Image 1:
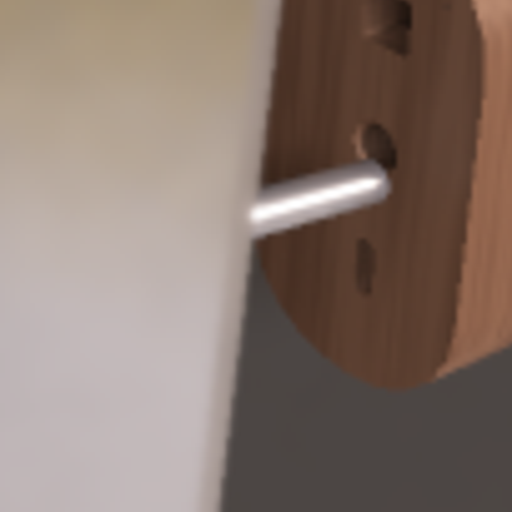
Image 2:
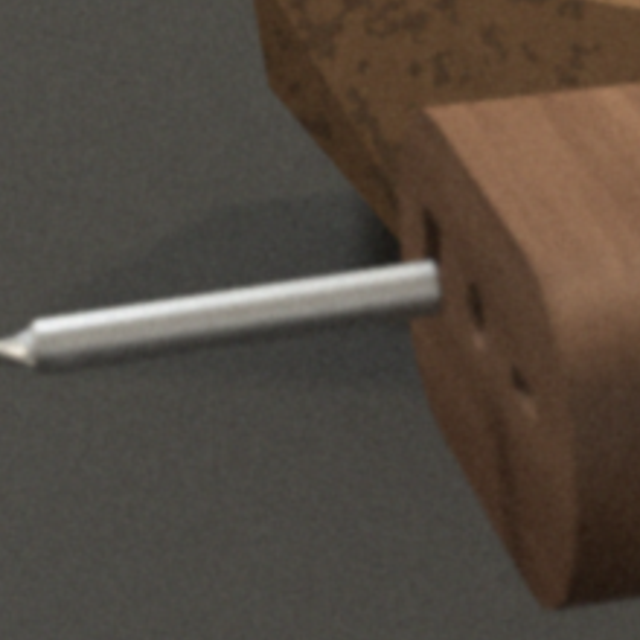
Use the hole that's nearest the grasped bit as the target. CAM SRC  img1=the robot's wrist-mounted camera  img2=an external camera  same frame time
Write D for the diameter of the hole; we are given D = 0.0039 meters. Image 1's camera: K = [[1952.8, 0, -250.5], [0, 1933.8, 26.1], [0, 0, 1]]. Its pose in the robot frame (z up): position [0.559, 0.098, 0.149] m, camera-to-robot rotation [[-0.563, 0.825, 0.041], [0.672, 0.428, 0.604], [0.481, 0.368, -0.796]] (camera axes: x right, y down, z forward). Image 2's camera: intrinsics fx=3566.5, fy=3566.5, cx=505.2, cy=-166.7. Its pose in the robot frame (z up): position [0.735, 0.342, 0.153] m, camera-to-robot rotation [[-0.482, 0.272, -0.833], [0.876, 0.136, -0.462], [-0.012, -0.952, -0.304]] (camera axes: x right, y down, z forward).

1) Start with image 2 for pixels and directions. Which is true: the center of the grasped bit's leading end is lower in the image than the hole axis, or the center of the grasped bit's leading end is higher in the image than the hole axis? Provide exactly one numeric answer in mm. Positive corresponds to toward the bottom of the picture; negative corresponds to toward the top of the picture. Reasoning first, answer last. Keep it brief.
Leading end at (439,287), hole at (476,316)
Gap along the axis ≈ 2.6 mm
Pushed straight in, it lands at (478,282)
Its miss has a component of 33.1 px toward the top of the picture
Scale that way ≈ 15.09 px/mm
Offset = 33.1 / 15.09 = 2.2 mm
So: -2.2
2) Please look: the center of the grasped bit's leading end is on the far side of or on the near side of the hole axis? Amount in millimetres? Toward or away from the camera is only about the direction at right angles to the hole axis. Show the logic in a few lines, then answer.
Image 2: leading end at (439,287), hole at (476,316)
Image 1: leading end at (375,179), hole at (375,148)
Let g be the gap along the axis, d the offset away from image 2's camera, and s the offset downward in image 2
s ≈ -2.2 mm
In image 2 it looks 2.1 mm out along the axis: 0.97 g + 0.23 d = 2.1
In image 1 it looks 2.4 mm across the axis (down is positive): -0.97 d - 0.25 s = 2.4
Solving: g = 2.6 mm, d = -1.9 mm
So: near side, 1.9 mm
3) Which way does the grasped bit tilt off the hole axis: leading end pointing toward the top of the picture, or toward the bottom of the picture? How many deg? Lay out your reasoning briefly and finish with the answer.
Leading end at (439,287)
20 mm back along its center line: (140,332)
If it were straight, that would be at (142,325)
The difference has a component of 6.9 px toward the bottom of the picture
At about 15.44 px/mm, that's 6.9 / 15.44 = 0.4 mm
Its rear end leans asin(0.4 / 20) = 1° that way, so its leading end points toward the top of the picture
So: up, 1°
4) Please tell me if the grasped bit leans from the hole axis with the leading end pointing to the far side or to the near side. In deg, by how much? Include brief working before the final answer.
If it were straight, the grasped bit would be seen about 77° from end-on
It's seen about 82° from end-on
Its rear end leans 82 - 77 = 5° to the far side, so its leading end points to the near side
So: near side, 5°
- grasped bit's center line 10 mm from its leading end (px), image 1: (276,207)
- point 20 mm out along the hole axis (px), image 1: (184,222)
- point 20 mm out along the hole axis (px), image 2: (181,354)
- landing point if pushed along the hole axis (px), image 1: (399,170)
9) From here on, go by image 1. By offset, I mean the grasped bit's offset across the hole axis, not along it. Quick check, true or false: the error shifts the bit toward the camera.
True
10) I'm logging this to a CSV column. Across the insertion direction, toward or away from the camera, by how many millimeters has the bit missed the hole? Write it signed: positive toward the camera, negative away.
1.6
